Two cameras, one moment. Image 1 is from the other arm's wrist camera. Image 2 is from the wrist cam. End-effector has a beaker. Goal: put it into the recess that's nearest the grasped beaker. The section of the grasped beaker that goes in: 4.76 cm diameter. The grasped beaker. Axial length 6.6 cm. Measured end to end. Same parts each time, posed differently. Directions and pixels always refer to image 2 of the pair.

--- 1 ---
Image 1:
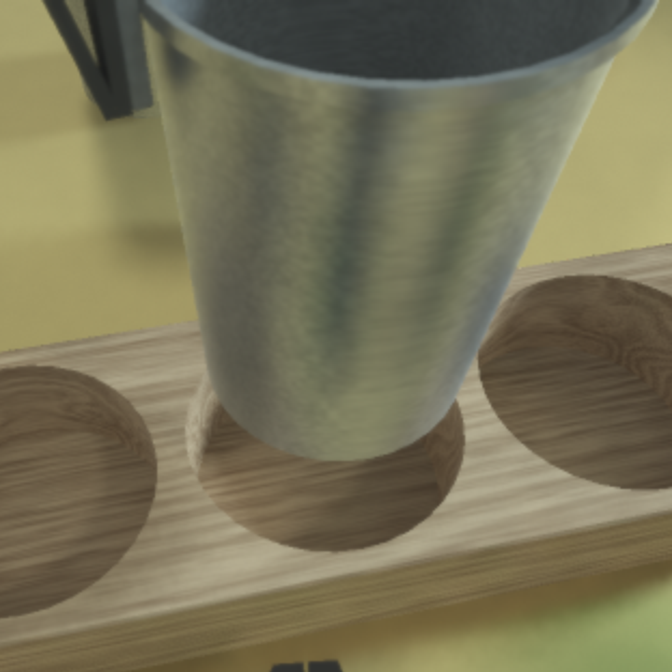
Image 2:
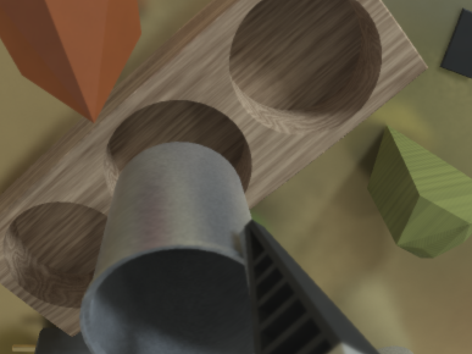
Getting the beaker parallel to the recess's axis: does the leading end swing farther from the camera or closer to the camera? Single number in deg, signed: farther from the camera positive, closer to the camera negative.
0

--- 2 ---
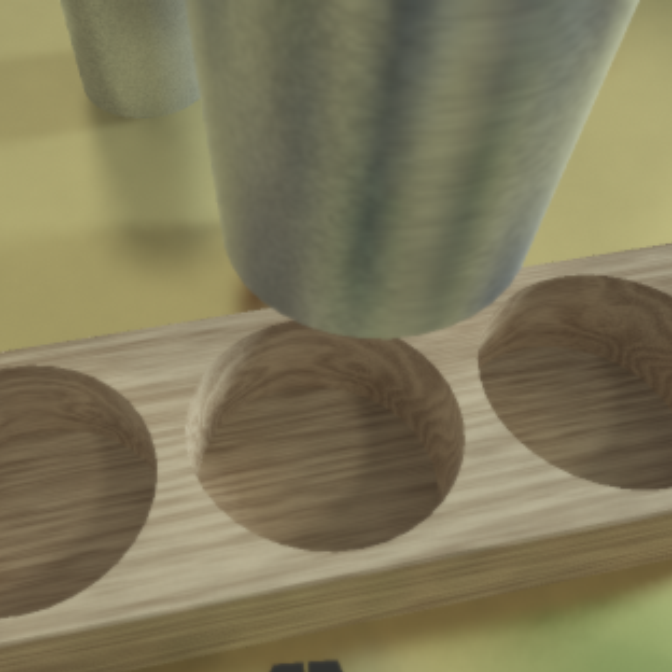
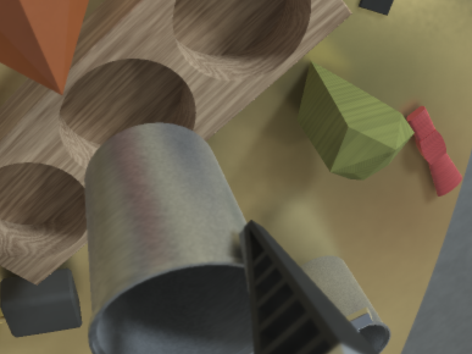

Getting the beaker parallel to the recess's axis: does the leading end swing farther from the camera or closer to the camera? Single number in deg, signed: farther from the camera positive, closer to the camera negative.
1

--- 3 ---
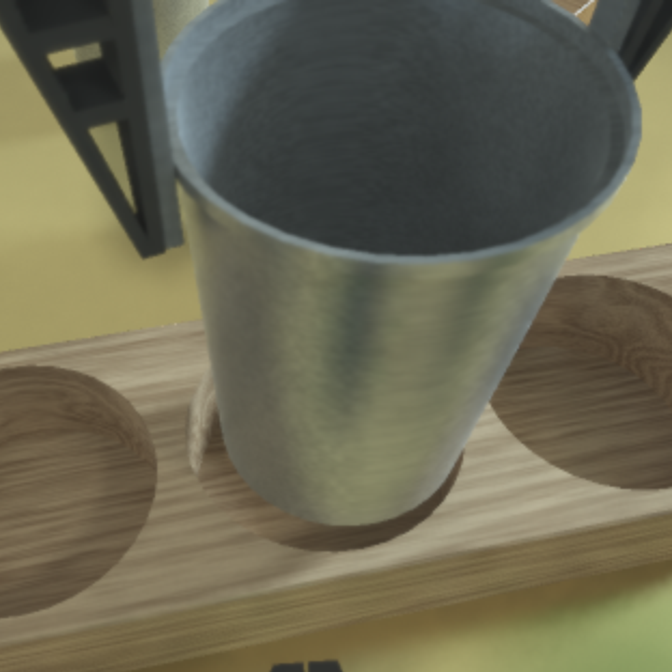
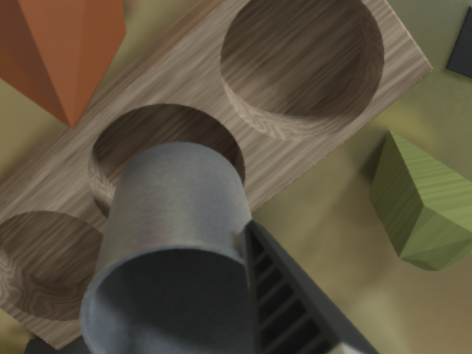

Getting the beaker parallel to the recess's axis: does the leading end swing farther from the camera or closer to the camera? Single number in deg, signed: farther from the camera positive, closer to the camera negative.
0

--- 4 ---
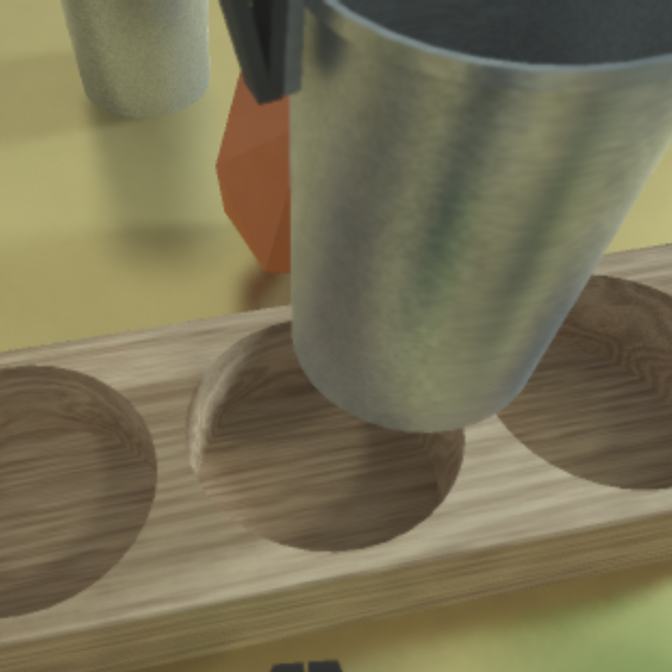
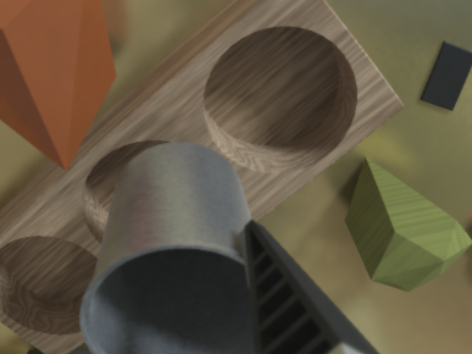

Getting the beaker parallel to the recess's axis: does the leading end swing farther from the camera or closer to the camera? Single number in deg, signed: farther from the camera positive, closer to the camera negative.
0

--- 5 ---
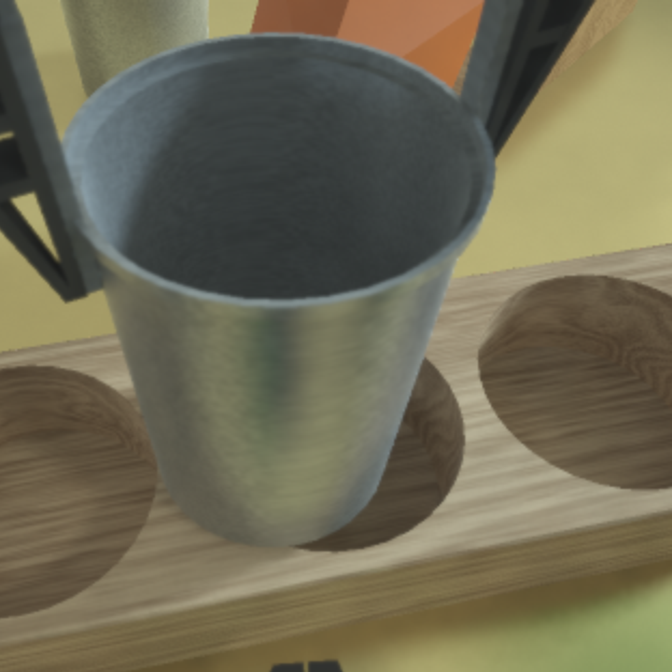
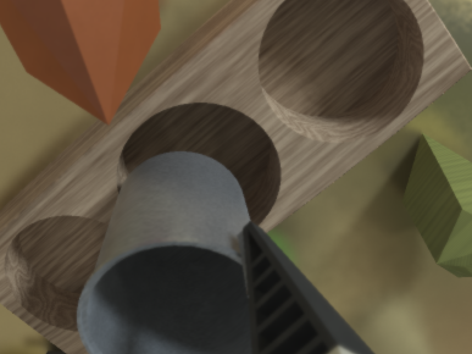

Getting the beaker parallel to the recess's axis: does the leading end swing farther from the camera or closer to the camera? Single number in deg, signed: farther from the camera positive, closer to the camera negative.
-2
